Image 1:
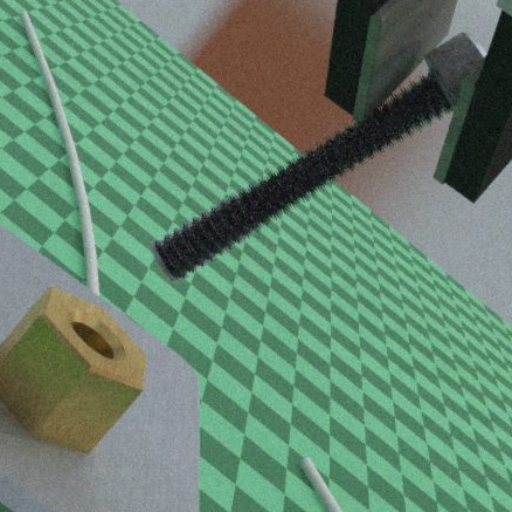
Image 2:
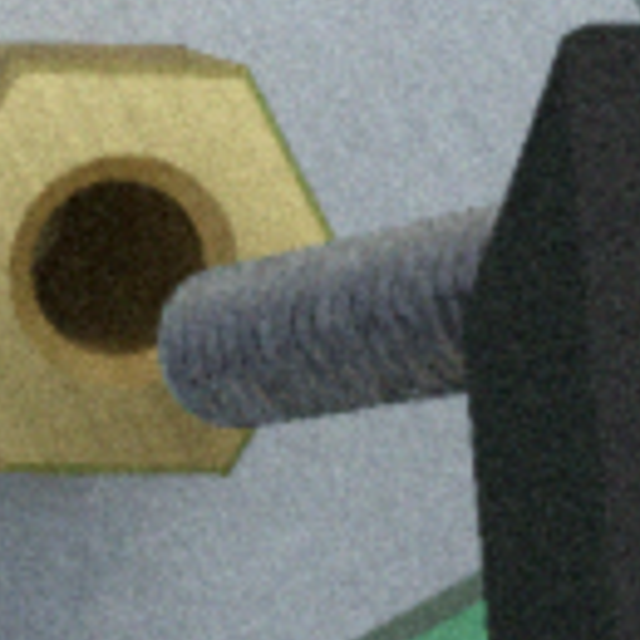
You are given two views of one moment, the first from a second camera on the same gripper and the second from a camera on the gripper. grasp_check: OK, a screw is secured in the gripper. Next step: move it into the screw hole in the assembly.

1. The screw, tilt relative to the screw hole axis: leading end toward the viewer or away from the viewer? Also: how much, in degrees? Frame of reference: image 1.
7° toward
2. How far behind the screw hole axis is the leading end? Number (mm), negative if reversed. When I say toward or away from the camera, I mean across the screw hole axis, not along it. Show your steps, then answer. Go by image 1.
Image 1: leading end at (162, 264), screw hole at (97, 335)
Image 2: leading end at (226, 348), screw hole at (124, 271)
Let g be the gap along the axis, d the offset away from image 1's camera, and s the offset to the right in image 1
s ≈ 0.4 mm
In image 1 it looks 9.4 mm out along the axis: 0.93 g + 0.37 d = 9.4
In image 2 it looks 3.7 mm out along the axis: 0.24 g - 0.67 d + 0.71 s = 3.7
Solving: g = 10.6 mm, d = -1.3 mm
Answer: -1.3
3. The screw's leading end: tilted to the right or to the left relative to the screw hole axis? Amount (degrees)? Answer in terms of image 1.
18° left
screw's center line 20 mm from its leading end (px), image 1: (332, 158)
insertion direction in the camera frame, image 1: [-0.63, 0.75, 0.20]
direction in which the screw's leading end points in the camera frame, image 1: [-0.85, 0.53, 0.07]
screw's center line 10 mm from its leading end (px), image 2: (398, 315)
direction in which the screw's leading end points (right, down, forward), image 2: [-0.36, 0.08, 0.93]
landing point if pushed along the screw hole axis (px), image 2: (148, 307)
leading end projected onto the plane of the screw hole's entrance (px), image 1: (97, 341)
